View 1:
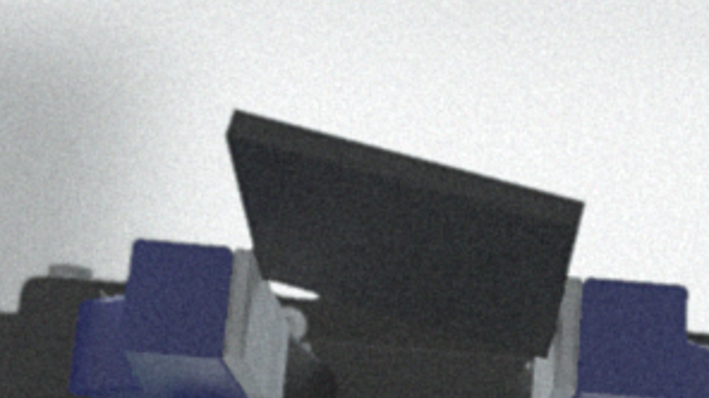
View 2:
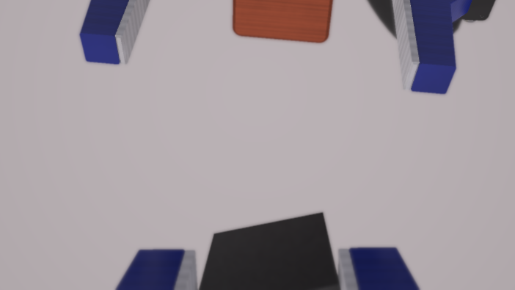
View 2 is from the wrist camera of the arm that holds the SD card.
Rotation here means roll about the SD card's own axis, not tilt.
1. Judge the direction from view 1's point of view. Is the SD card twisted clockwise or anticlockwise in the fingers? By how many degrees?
clockwise, 11°
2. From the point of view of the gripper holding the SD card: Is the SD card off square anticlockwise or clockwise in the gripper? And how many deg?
anticlockwise, 11°
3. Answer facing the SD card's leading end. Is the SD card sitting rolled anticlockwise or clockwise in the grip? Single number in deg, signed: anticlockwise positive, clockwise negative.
-11
